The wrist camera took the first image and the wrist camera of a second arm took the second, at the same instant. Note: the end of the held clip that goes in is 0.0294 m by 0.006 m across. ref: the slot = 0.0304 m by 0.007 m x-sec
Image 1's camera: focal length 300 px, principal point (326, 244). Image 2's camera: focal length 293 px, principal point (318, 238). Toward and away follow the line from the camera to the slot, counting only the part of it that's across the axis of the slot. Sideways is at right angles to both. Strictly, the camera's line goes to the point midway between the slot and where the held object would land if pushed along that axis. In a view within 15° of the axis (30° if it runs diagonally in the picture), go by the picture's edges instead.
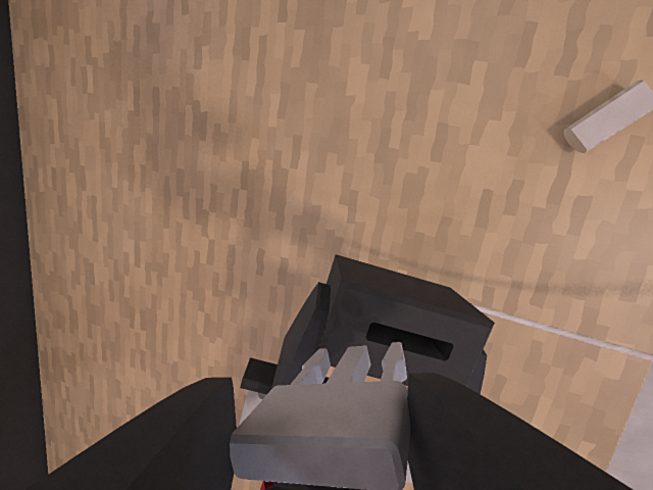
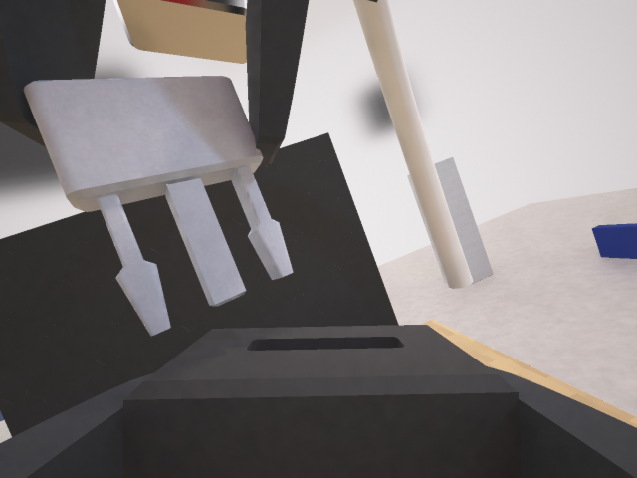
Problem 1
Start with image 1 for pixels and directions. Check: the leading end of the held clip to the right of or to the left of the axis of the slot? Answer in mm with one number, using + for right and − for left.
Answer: -17
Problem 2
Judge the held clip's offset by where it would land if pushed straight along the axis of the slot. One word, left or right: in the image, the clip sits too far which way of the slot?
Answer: left
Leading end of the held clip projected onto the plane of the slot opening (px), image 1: (356, 339)
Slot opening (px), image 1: (410, 341)
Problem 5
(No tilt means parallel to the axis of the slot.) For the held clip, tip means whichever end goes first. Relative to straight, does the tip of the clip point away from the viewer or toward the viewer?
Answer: away
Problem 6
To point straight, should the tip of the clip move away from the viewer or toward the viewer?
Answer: toward
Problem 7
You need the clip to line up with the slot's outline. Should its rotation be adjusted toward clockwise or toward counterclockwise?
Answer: It should be adjusted toward clockwise.
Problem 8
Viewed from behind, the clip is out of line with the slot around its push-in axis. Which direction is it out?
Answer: Counterclockwise
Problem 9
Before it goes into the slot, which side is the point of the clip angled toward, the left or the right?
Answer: It's angled toward the right.
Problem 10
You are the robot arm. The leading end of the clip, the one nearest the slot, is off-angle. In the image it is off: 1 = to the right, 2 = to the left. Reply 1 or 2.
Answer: 1
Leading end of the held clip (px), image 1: (359, 355)
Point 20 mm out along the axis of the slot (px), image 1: (431, 379)
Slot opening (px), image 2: (325, 343)
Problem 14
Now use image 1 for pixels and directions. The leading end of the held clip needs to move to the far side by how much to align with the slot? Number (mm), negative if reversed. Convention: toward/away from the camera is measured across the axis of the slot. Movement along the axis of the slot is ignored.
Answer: 8
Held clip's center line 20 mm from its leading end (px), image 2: (188, 201)
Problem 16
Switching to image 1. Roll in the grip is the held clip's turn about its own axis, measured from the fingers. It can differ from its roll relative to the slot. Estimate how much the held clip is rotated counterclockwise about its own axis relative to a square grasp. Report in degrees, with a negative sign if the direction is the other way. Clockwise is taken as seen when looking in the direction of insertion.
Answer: 13
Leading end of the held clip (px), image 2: (228, 300)
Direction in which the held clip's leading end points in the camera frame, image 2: [0.38, 0.93, -0.01]
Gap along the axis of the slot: 10 mm
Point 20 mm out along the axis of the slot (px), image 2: (323, 243)
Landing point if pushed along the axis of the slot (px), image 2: (228, 352)
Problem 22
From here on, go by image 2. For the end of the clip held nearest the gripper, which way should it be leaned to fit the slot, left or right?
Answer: right
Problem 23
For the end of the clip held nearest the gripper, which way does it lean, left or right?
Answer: left
